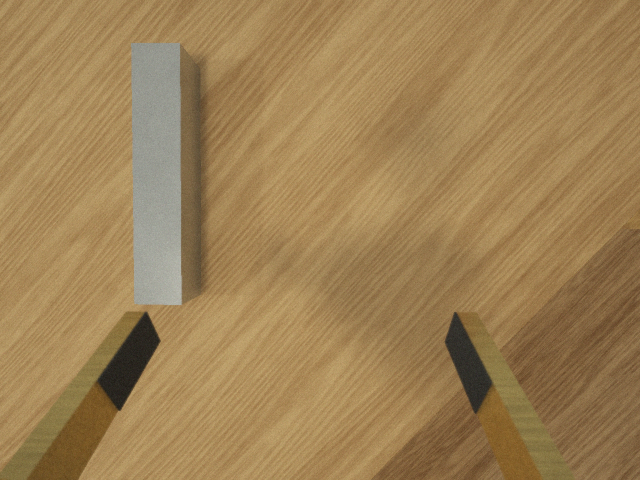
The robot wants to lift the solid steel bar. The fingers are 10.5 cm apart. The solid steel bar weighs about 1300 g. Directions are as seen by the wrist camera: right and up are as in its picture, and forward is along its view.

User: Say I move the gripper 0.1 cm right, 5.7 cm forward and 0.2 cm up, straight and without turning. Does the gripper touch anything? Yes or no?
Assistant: No

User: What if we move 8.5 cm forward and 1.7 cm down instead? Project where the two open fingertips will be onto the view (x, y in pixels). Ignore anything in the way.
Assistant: [228, 313] and [390, 314]

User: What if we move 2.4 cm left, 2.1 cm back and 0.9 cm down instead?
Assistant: [29, 379] and [396, 381]

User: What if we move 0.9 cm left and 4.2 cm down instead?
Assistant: [128, 443] and [422, 446]

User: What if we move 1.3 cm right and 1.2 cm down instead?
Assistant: [189, 359] and [485, 360]

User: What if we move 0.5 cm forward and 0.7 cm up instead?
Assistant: [162, 305] and [442, 305]

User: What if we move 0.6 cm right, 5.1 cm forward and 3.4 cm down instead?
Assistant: [219, 362] and [417, 363]
